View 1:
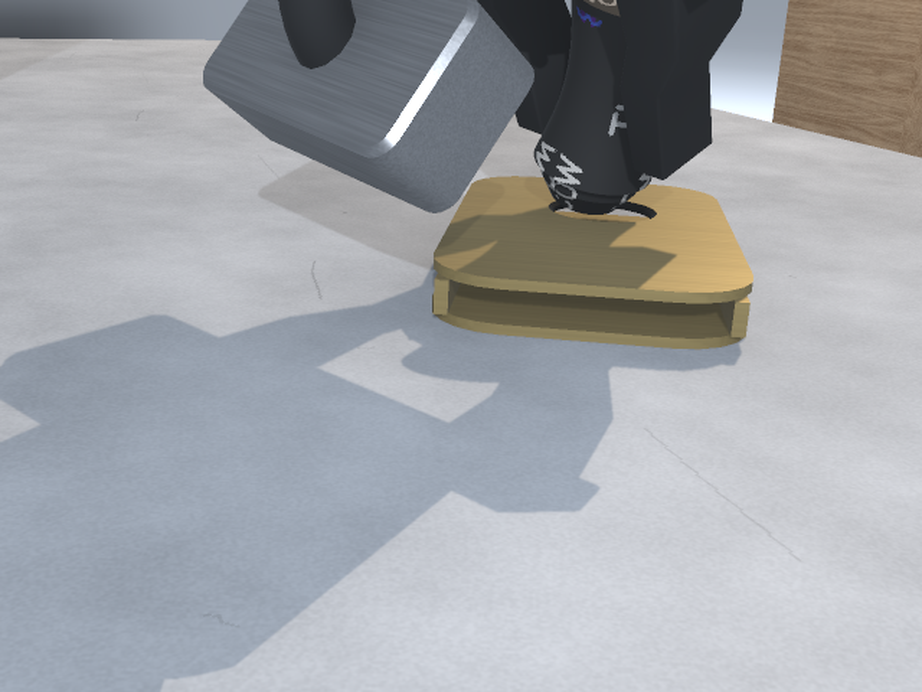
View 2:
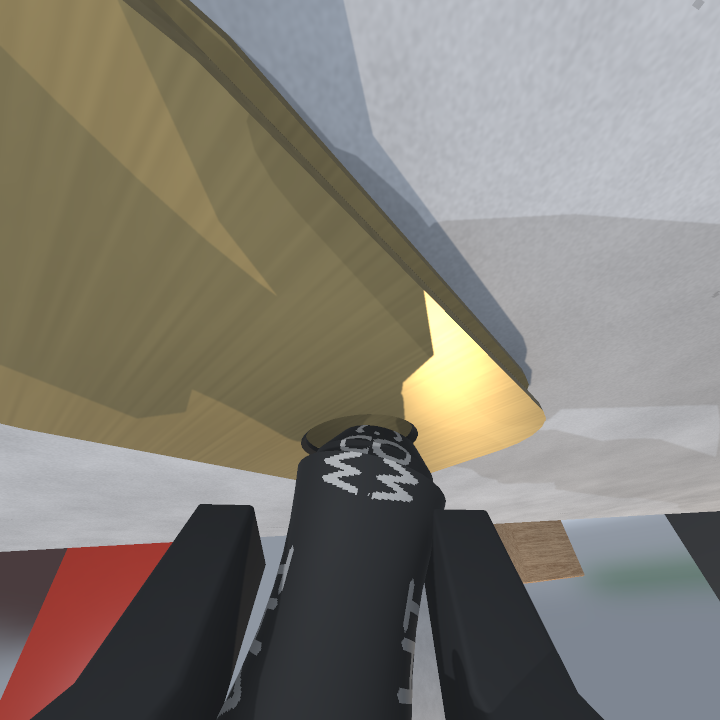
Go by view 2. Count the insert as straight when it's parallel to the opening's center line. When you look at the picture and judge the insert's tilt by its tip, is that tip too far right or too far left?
The tip is too far right.
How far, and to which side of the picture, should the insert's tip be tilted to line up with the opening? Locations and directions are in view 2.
17.6° to the left
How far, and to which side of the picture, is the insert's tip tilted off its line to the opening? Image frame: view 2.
17.6° to the right
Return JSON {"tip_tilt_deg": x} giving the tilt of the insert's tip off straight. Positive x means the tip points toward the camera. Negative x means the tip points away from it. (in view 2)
{"tip_tilt_deg": -7.8}
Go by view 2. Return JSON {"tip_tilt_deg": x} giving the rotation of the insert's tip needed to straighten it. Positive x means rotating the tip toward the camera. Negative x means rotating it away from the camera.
{"tip_tilt_deg": 7.8}
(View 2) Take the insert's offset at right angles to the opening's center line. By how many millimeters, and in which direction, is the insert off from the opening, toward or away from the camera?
2.9 mm toward the camera
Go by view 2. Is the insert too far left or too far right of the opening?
right
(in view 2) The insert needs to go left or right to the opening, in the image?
Left
